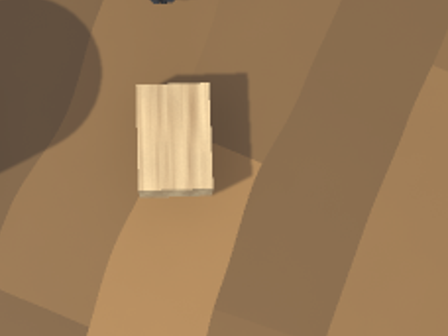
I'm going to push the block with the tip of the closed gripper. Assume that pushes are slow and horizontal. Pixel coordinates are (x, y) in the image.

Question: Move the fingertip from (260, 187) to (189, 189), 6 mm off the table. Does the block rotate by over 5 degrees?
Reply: Yes
